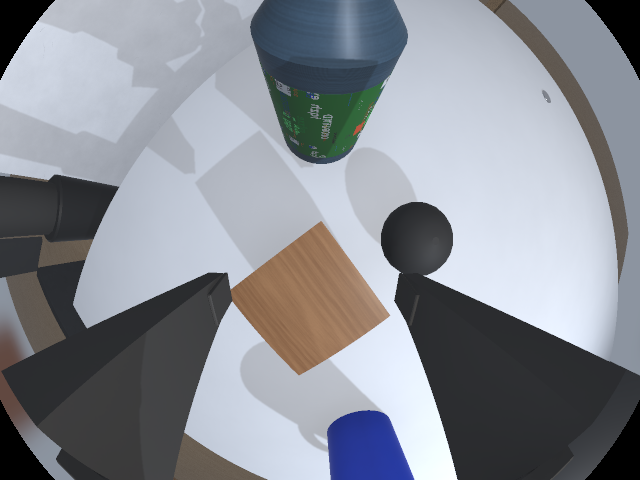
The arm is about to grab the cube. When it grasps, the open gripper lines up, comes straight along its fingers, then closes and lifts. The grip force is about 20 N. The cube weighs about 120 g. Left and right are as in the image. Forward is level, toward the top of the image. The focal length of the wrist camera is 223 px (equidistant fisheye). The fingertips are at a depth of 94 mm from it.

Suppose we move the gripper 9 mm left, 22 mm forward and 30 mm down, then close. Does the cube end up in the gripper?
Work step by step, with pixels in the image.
Open fingertips: [233, 236] and [364, 236]
Their height above the table: 37 mm
Way in: clear.
The fingers overlap it by 25 mm from their tips.
They meet a corner or a slope.
That's too steep for friction to hold.
Answer: No.

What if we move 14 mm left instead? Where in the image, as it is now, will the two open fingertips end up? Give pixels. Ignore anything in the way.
[203, 285] and [367, 288]

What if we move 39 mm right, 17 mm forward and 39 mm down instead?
[316, 244] and [430, 244]
